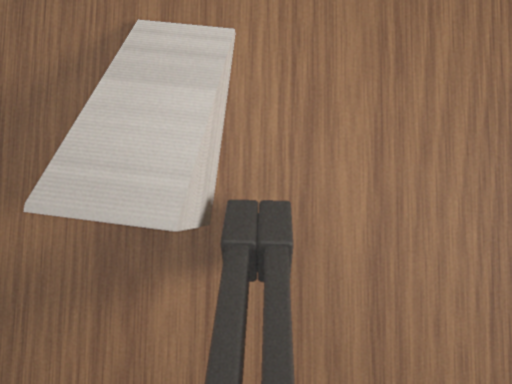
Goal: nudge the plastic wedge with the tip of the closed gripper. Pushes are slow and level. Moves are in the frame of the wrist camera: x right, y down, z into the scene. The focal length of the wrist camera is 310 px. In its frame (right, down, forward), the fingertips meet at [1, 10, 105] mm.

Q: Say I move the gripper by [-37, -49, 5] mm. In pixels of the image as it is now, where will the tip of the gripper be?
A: [155, 79]

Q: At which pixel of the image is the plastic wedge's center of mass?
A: [156, 140]

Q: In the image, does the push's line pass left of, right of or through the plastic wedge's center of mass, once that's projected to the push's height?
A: Right of it

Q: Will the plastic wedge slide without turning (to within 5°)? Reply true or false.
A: false
